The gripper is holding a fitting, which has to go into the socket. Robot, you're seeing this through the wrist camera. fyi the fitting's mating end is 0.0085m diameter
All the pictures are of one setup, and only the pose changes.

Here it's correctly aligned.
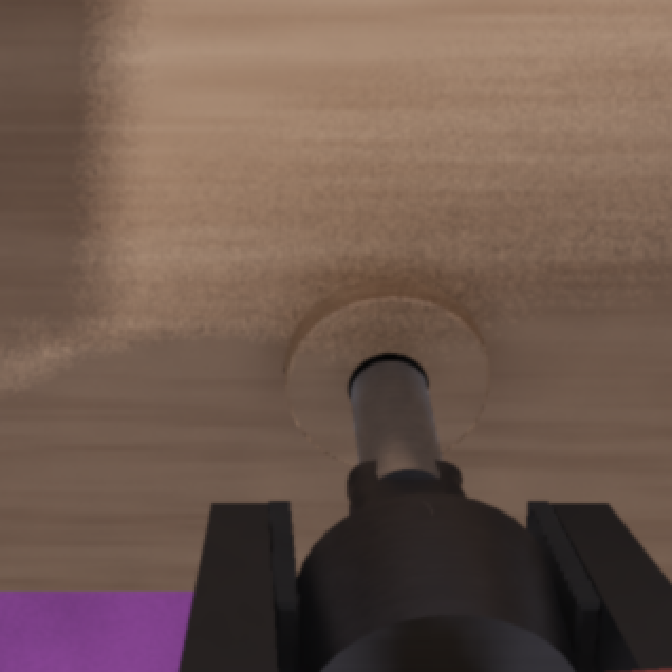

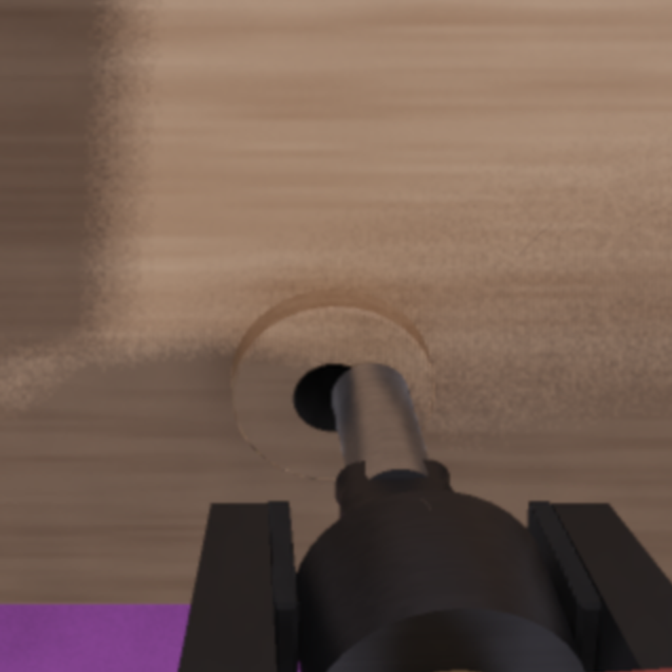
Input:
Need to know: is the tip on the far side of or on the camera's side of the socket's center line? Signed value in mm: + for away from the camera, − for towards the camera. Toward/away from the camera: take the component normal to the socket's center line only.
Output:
-0.3
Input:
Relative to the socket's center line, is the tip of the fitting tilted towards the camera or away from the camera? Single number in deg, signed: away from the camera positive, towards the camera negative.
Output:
-1
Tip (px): [369, 394]

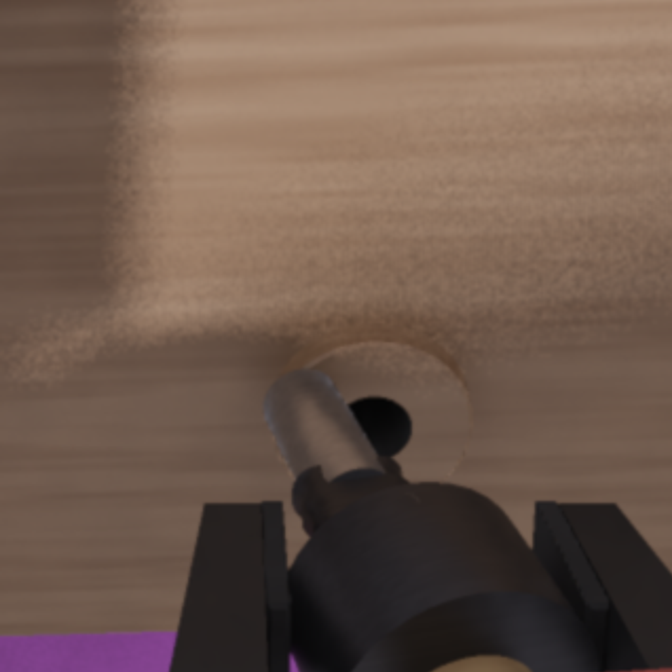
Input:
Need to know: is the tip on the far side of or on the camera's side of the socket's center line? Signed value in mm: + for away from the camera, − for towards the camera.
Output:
-5.7
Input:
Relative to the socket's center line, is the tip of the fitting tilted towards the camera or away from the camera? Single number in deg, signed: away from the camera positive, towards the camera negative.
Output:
0
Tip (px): [299, 401]

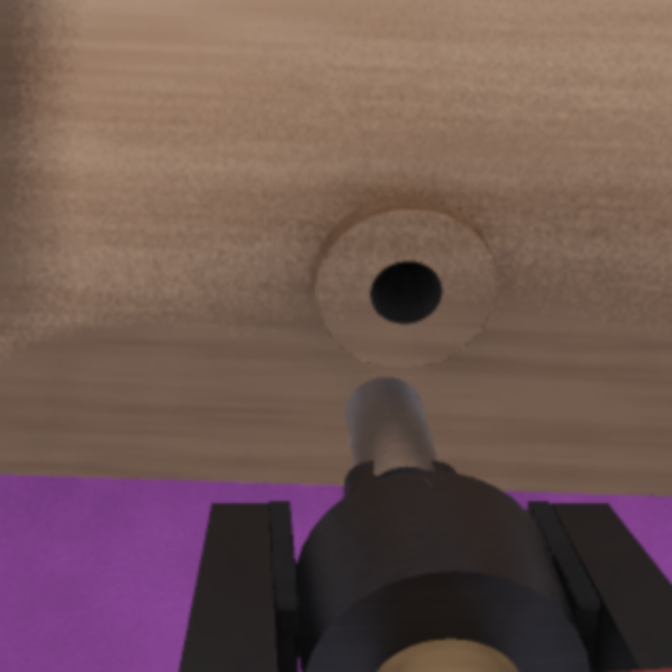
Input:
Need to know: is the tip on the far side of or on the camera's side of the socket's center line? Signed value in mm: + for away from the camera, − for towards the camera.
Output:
+0.6
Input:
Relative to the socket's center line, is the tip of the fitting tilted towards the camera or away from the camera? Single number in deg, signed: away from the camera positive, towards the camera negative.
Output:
+6
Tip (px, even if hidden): [383, 409]
